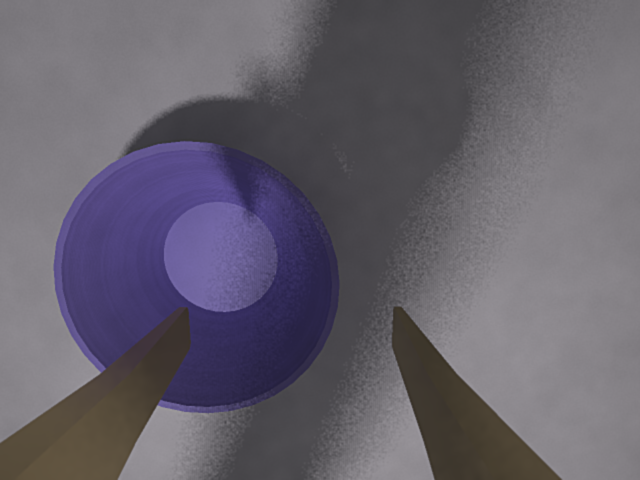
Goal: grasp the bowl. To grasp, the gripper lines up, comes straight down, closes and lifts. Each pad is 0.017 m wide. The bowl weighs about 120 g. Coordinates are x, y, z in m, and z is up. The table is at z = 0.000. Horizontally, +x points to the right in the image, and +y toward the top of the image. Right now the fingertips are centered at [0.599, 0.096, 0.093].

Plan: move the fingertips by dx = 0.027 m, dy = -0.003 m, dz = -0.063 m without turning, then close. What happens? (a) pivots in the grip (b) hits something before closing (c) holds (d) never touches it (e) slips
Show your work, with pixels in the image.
Open fingertips: [278, 281] and [424, 281]
Their height above the table: 0.030 m
Way in: clear.
The fingers overlap it by 0.024 m from their tips.
Width at the pads: 0.020 m
Once gripped, the pads press on it about 20° from head-on.
Weight: about 120 g
Center of mass: [212, 268], 0.057 m horizontally from the middle of where it's gripped
That's more twist than the pads can resist.
Answer: a

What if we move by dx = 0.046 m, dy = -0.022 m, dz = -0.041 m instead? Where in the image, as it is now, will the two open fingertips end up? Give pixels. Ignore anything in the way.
[313, 333] and [472, 333]

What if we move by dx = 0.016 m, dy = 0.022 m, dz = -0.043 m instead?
[248, 242] and [413, 242]

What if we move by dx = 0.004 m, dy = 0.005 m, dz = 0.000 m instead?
[200, 312] and [404, 312]

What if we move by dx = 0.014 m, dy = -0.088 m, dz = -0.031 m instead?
[248, 467] and [404, 466]

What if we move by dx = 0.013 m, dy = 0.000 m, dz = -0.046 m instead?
[245, 286] and [404, 286]

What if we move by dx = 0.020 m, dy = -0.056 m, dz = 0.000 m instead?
[248, 454] and [436, 454]

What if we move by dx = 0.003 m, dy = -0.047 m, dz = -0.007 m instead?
[209, 425] and [392, 424]
